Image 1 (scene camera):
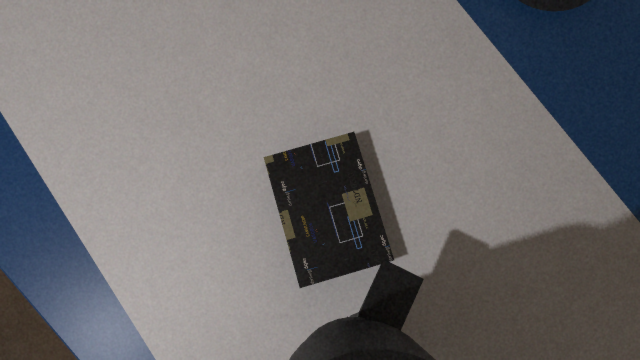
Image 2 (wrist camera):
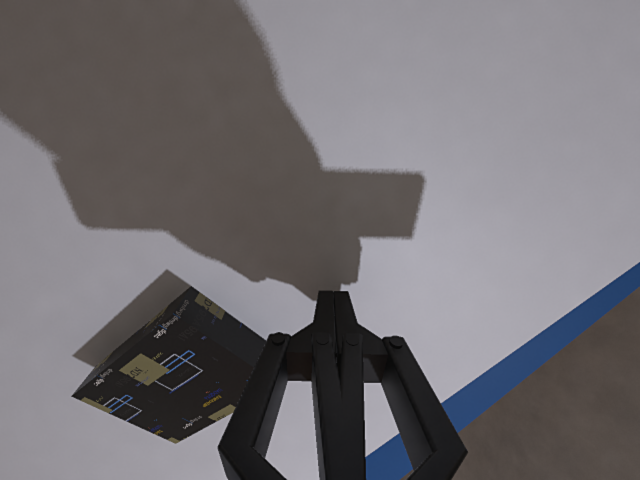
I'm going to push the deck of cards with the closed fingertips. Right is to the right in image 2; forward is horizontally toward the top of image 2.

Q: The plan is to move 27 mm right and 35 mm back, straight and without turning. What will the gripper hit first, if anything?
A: Nothing

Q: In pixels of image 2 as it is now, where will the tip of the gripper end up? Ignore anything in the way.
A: (382, 355)
